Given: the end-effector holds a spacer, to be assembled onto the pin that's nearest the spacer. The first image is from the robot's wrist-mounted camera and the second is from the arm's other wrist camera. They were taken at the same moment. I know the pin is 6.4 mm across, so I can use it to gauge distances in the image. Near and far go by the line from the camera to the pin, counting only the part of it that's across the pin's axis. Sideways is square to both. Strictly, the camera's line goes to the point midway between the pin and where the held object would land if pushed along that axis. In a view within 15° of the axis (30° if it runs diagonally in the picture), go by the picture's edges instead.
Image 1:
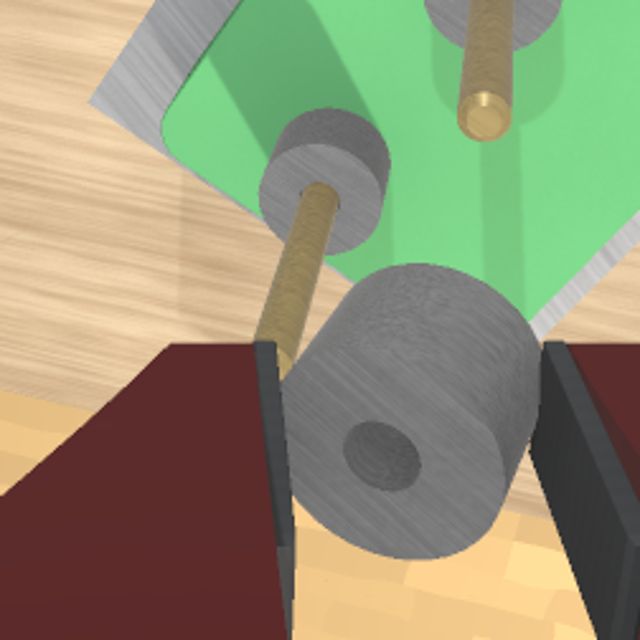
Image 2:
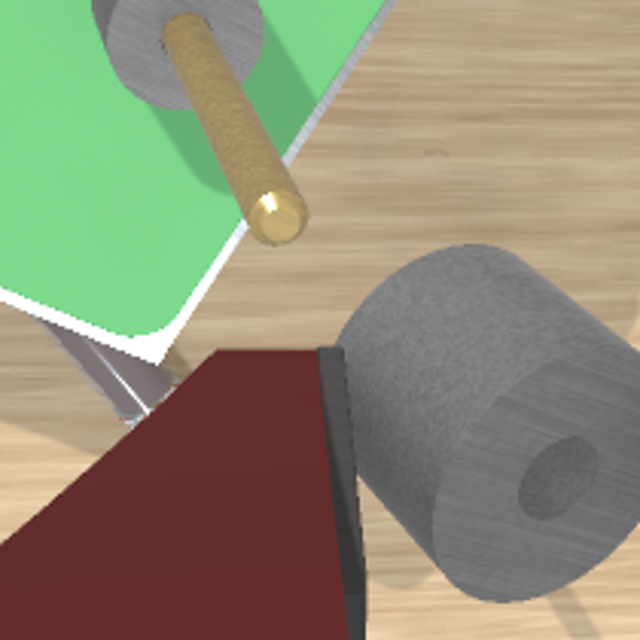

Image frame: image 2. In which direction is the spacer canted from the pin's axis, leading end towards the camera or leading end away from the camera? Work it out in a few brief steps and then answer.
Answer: Leading end at (436,361)
10 mm back along its center line: (510,432)
If it were straight, that would be at (481,438)
The difference has a component of 11.0 px away from the camera
At about 10.48 px/mm, that's 11.0 / 10.48 = 1.0 mm
Its tail end leans asin(1.0 / 10) = 6° that way, so its leading end points towards the camera
=> towards
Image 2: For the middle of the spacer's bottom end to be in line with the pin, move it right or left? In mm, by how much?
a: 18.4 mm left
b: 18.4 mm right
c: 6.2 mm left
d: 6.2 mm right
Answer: c
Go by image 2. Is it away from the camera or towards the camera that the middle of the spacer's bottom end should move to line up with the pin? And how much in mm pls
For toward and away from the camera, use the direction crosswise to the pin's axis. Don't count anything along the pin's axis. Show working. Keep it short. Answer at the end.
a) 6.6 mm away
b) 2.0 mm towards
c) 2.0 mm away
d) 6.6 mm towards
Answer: Image 2: leading end at (436,361), pin at (281,224)
Image 1: leading end at (436,361), pin at (484,121)
Let g be the gap along the axis, d the offset away from image 2's camera, and s the offset to the right in image 2
s ≈ 6.2 mm
In image 2 it looks 15.0 mm out along the axis: 0.54 g + 0.84 d - 0.03 s = 15.0
In image 1 it looks 22.9 mm out along the axis: 0.39 g - 0.84 d + 0.38 s = 22.9
Solving: g = 38.4 mm, d = -6.6 mm
=> a
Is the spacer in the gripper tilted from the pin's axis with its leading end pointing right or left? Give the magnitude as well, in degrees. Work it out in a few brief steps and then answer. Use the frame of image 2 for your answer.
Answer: Leading end at (436,361)
10 mm back along its center line: (510,432)
If it were straight, that would be at (481,438)
The difference has a component of 28.2 px right
At about 13.72 px/mm, that's 28.2 / 13.72 = 2.1 mm
Its tail end leans asin(2.1 / 10) = 12° that way, so its leading end points left
=> 12 degrees left
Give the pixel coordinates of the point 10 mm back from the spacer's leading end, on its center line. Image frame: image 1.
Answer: (403,418)
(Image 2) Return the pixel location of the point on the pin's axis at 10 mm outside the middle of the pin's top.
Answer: (306,274)
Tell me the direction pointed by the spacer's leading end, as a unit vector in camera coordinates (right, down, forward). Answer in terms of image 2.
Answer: [-0.44, -0.38, 0.82]
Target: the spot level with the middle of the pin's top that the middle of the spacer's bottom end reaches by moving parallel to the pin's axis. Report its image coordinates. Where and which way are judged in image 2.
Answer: (308,146)
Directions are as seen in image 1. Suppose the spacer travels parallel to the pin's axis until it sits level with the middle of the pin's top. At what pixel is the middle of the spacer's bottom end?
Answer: (454,184)
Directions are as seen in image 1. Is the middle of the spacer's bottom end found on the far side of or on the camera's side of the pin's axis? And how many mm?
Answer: 8.5 mm to the far side
